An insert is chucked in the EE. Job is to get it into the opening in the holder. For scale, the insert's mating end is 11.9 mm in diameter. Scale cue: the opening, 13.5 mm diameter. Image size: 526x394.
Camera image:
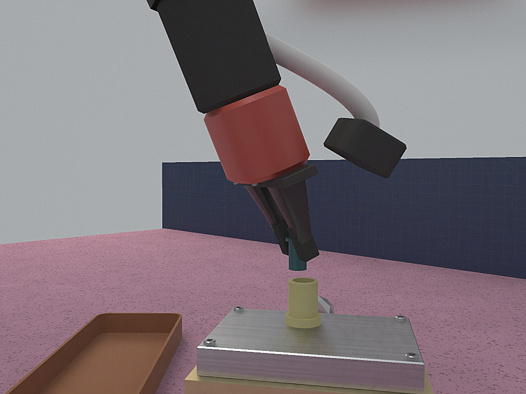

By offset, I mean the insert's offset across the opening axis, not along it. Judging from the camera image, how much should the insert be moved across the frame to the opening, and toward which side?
3.7 mm toward the right
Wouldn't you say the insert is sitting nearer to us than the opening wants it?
No
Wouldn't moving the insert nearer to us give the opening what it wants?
Yes
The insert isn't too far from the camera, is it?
Yes, it is.
